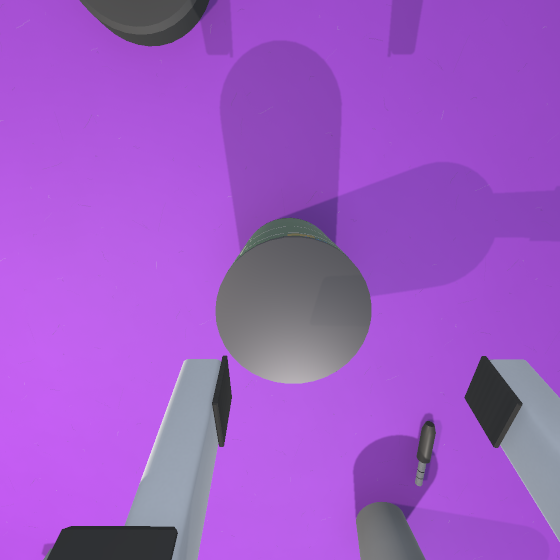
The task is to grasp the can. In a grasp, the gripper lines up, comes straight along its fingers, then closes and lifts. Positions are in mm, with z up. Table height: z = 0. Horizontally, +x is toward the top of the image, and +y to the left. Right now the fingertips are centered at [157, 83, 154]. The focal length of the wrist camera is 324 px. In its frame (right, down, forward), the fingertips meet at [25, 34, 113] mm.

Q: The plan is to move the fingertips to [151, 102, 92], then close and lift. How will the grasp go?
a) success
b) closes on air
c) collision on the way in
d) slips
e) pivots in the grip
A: a
